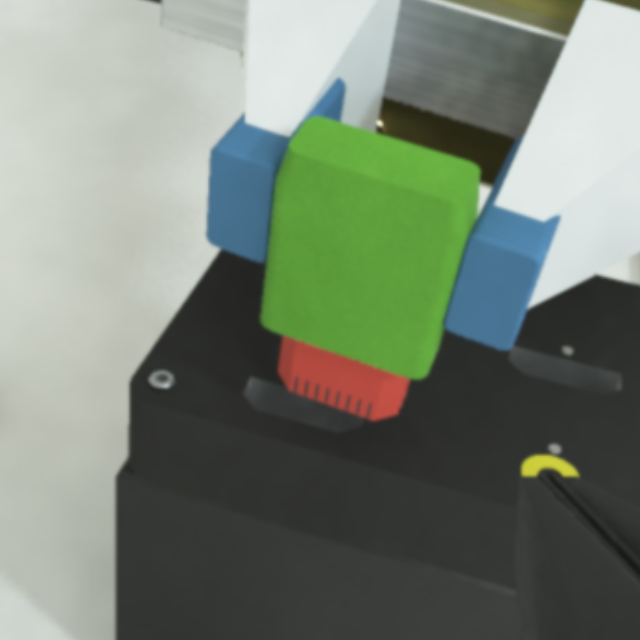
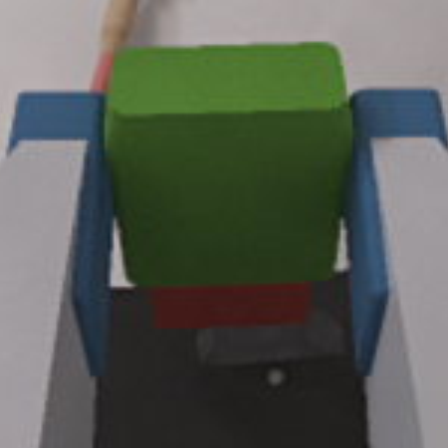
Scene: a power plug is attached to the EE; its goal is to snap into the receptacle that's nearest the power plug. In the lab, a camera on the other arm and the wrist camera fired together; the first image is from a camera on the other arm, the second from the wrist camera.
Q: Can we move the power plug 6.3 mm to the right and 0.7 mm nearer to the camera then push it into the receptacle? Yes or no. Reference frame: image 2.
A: No. Tilt the power plug's top 4° to the right and 7° nearer to the camera, pivoting on its lower end. Twist it 4° anticlockwise, as seen from its top. Then make that move, and push it straight in.
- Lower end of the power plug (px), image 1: (338, 390)
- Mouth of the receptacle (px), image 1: (302, 406)
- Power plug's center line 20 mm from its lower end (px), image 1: (355, 302)
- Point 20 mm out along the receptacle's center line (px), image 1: (316, 313)
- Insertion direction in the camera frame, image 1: [-0.11, 0.78, 0.61]
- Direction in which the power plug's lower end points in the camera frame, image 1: [-0.10, 0.69, 0.72]
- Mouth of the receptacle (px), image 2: (269, 335)
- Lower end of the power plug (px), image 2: (229, 304)
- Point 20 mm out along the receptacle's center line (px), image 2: (281, 277)
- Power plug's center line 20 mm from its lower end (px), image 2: (229, 222)
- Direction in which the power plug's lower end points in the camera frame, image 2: [0.00, 0.74, 0.67]
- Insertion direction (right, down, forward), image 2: [-0.05, 0.65, 0.76]
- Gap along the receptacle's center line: 7.5 mm
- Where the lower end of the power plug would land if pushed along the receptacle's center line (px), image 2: (227, 324)
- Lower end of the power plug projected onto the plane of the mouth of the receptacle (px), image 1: (332, 424)
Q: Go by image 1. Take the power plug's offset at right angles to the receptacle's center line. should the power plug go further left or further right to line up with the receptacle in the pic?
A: further left
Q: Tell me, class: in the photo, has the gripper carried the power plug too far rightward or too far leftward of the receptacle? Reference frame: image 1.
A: It has carried it too far rightward.
